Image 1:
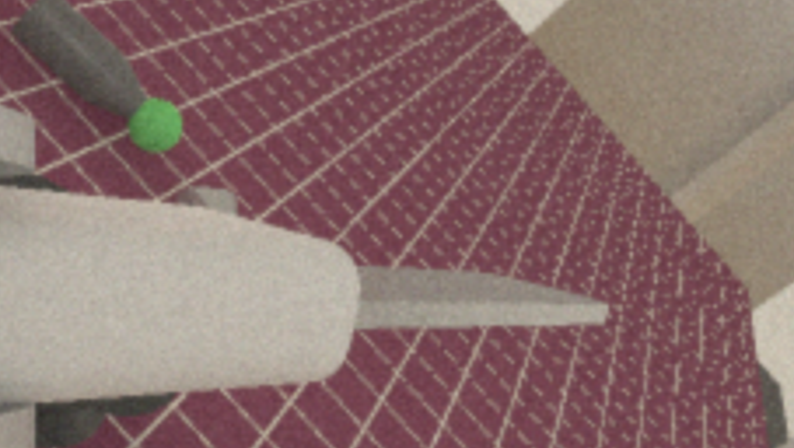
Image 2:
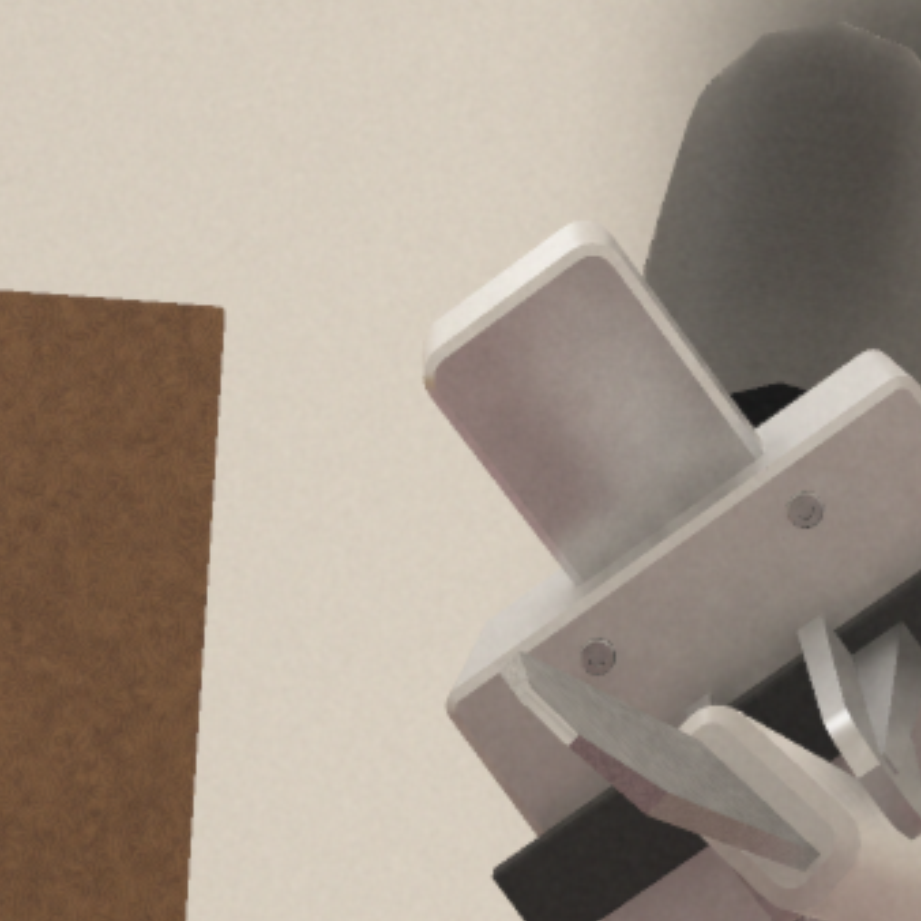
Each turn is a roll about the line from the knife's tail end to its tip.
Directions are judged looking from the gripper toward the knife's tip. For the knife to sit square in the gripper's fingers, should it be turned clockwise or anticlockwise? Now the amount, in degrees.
13° anticlockwise
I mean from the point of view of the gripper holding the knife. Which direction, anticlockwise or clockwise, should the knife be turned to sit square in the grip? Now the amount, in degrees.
13° anticlockwise
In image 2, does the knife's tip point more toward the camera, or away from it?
toward
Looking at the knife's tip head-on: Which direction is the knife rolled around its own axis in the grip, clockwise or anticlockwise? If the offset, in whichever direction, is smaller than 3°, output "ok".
anticlockwise
